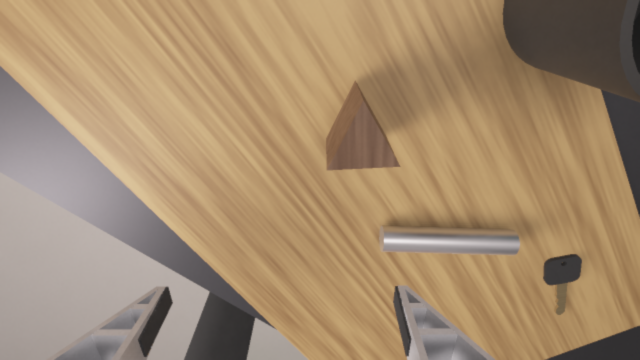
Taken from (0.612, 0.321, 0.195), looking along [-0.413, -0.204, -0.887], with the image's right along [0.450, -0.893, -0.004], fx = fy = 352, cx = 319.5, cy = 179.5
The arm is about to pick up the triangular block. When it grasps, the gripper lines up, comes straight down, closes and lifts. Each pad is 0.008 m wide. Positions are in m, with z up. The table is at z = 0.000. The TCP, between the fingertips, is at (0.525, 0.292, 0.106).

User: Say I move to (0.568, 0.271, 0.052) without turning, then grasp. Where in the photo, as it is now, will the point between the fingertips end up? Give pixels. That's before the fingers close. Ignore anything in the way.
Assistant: (378, 154)

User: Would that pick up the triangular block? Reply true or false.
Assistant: false

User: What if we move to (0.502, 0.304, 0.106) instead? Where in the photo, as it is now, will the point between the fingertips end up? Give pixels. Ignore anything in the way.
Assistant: (227, 324)

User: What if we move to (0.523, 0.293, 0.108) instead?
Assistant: (278, 300)
